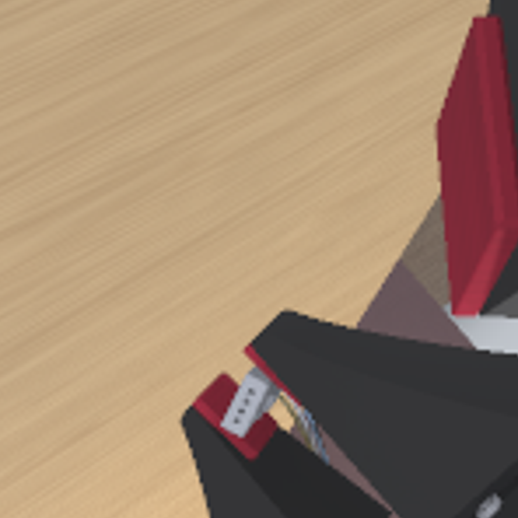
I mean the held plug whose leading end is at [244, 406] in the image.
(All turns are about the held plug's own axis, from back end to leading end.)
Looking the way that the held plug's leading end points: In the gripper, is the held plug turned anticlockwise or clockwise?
clockwise

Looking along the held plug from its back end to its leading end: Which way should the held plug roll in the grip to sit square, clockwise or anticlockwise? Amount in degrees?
anticlockwise, 16°
